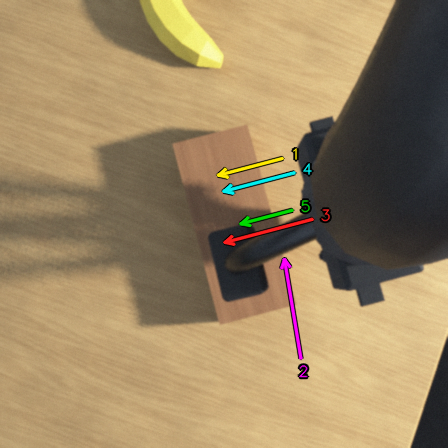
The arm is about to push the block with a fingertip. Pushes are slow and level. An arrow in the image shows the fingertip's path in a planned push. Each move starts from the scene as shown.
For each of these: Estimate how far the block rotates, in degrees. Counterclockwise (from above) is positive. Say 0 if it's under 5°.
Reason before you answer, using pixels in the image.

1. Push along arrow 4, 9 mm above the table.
Center of mass: (233, 224)
Path: (294, 172) to (224, 191)
Looking along the push, its line passes 27 mm right of the center of mass.
Pushing on the right turns it counterclockwise.
Answer: 26

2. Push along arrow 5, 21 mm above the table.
Center of mass: (233, 224)
Path: (292, 210) to (241, 223)
Looking along the push, its line passes 1 mm left of the center of mass.
That leaves almost no lever to turn it.
Answer: 0
